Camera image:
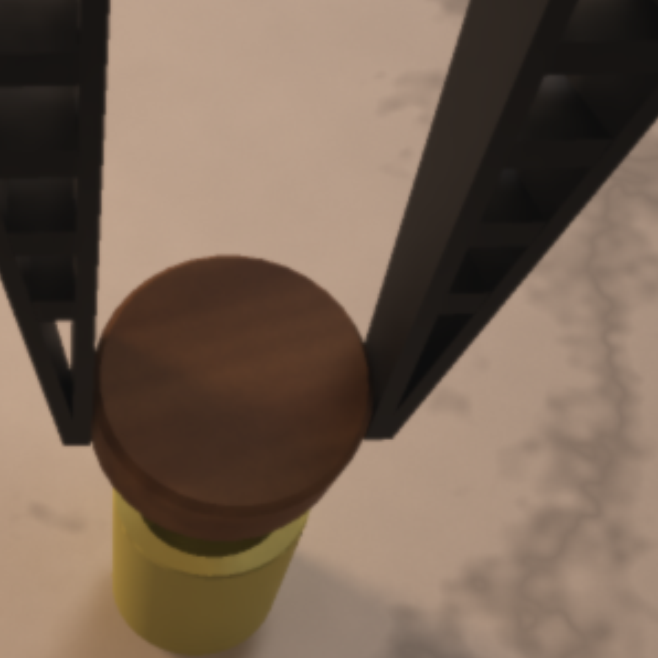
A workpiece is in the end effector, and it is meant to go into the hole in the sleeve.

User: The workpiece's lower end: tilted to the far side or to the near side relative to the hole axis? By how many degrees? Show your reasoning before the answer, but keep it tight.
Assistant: If it were straight, the workpiece would be seen about 35° from end-on
It's seen about 26° from end-on
Its rear end leans 35 - 26 = 9° to the near side, so its lower end points to the far side
=> 9° to the far side

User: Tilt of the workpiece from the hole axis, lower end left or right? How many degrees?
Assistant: 6° left

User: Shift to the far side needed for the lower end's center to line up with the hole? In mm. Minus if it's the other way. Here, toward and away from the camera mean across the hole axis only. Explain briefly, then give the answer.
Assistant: Lower end at [196, 473], hole at [211, 489]
Gap along the axis ≈ 8.7 mm
Pushed straight in, it lands at [191, 506]
Its miss has a component of 19.0 px to the near side
Scale that way ≈ 5.61 px/mm
Offset = 19.0 / 5.61 = 3.4 mm
=> 3.4
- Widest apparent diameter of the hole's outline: 154 px
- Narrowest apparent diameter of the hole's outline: 130 px
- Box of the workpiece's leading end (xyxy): [132, 413, 261, 534]
